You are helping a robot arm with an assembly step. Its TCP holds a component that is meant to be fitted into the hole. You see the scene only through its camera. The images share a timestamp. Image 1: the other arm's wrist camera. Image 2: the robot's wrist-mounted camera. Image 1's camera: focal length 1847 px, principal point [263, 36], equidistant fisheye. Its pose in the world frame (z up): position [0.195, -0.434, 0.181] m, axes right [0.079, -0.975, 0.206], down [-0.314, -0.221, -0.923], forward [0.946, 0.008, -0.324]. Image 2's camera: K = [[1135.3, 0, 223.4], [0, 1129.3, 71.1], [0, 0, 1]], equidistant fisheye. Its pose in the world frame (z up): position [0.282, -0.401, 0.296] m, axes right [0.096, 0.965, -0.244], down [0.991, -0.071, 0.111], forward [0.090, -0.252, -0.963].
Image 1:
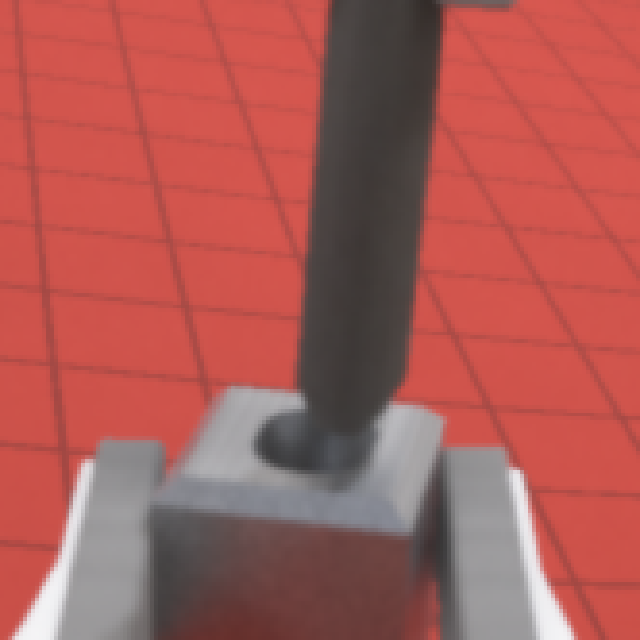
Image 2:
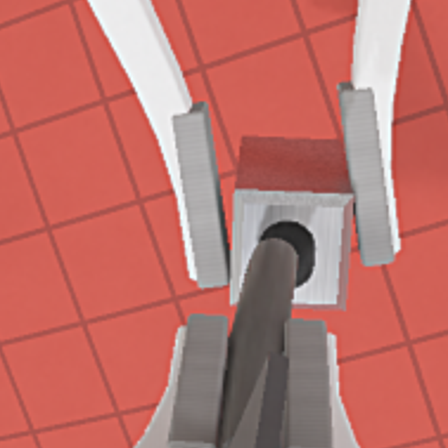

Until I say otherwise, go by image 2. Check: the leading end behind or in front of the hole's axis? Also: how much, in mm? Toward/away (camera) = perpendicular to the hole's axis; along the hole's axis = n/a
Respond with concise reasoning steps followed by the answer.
Image 2: leading end at [272, 260], hole at [286, 255]
Image 1: leading end at [346, 418], hole at [316, 439]
Let g be the gap along the axis, d the offset away from image 2's camera, and s the offset to the right in image 2
s ≈ -2.6 mm
In image 2 it looks 0.9 mm out along the axis: 0.35 g + 0.94 d + 0.02 s = 0.9
In image 1 it looks 1.9 mm out along the axis: 0.9 g + 0.43 d + 0.05 s = 1.9
Solving: g = 2.2 mm, d = 0.2 mm
Answer: Behind, 0.2 mm
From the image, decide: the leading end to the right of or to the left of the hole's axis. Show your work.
Leading end at [272, 260], hole at [286, 255]
Gap along the axis ≈ 2.2 mm
Pushed straight in, it lands at [272, 256]
Its miss has a component of 14.1 px to the left
Scale that way ≈ 5.43 px/mm
Offset = 14.1 / 5.43 = 2.6 mm
Answer: Left
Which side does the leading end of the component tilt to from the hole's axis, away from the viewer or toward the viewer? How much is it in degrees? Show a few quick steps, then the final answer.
If it were straight, the component would be seen about 20° from end-on
It's seen about 20° from end-on
Its back end leans 20 - 20 = 0°
Answer: 0 deg
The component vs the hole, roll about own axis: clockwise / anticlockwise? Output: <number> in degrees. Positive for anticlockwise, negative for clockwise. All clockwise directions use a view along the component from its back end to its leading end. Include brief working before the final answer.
Across its leading end, its midline runs from [259, 256] to [285, 265]
Matched to the hole, that would run from [258, 259] to [286, 261]
So it's rolled about 18° clockwise
Answer: -18
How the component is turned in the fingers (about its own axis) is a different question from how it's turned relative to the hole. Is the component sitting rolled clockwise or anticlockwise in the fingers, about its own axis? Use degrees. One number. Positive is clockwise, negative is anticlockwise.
18
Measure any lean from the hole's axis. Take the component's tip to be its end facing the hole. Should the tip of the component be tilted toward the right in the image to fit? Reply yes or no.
no
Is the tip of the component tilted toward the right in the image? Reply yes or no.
yes
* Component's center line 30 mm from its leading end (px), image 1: [379, 91]
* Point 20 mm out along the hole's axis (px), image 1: [324, 226]
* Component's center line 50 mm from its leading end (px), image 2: [251, 377]
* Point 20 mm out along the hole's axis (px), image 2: [287, 296]
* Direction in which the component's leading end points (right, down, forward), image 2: [0.10, -0.17, 0.98]
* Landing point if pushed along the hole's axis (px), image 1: [345, 441]
